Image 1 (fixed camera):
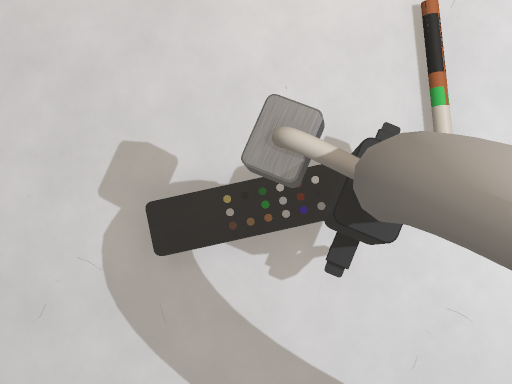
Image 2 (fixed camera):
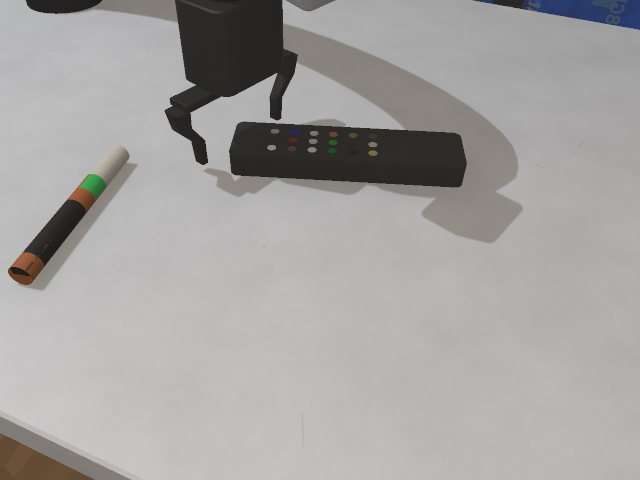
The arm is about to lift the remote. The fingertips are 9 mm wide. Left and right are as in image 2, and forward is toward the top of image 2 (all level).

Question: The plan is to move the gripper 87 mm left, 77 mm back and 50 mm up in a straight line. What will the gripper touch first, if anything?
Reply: Nothing
